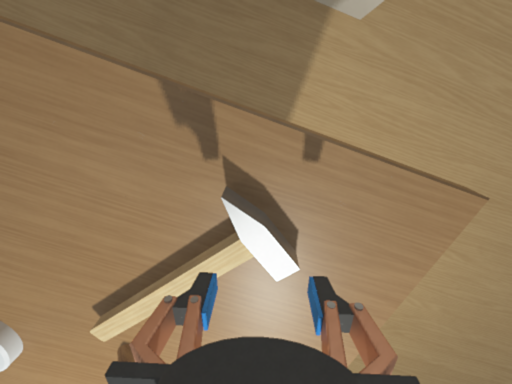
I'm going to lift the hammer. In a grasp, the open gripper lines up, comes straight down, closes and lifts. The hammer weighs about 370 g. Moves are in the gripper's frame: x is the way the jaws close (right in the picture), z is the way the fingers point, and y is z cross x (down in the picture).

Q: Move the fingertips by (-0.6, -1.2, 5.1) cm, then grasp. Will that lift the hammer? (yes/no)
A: yes

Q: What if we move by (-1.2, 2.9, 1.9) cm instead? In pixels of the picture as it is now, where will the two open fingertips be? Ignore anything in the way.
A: (209, 290) and (285, 292)

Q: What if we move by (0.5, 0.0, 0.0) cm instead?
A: (224, 281) and (315, 284)
